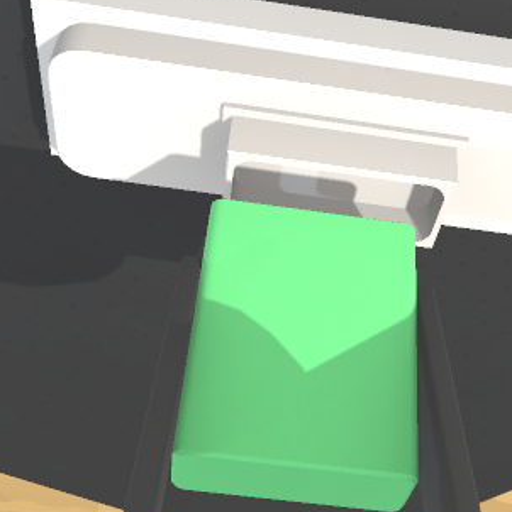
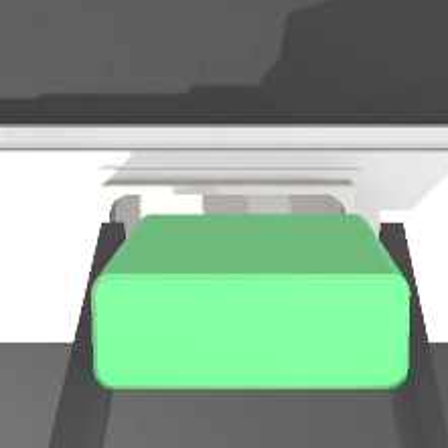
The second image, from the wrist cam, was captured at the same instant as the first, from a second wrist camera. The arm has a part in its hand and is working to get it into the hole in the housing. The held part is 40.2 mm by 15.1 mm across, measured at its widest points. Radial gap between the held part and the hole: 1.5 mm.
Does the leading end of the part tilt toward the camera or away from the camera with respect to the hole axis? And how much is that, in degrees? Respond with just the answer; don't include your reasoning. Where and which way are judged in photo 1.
0 deg

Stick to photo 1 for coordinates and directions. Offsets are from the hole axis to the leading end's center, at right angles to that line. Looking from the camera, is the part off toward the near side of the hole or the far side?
Near side

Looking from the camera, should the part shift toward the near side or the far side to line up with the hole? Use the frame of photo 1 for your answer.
Far side

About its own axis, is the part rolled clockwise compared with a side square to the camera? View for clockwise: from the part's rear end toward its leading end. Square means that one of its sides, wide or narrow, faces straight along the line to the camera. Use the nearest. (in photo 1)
yes

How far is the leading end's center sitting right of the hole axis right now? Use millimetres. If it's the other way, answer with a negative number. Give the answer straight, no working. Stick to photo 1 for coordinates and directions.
-4.6

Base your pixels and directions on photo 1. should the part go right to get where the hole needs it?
yes
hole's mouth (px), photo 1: (335, 203)
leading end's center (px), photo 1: (310, 233)
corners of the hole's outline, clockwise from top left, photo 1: (234, 158), (448, 188), (426, 244), (228, 217)
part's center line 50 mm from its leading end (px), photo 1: (293, 461)
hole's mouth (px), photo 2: (227, 243)
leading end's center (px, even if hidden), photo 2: (253, 256)
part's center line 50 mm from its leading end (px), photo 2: (250, 325)
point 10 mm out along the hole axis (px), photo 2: (225, 252)
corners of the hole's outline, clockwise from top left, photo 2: (108, 194), (346, 194), (344, 291), (111, 291)
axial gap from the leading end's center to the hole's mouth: 9.5 mm
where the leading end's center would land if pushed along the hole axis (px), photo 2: (253, 247)
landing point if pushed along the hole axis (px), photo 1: (313, 198)
